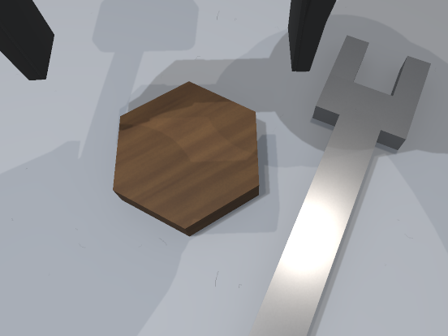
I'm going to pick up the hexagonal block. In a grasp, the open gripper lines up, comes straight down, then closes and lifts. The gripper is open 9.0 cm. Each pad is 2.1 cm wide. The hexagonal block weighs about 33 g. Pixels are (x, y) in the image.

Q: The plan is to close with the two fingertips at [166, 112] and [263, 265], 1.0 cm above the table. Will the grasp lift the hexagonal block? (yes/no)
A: no
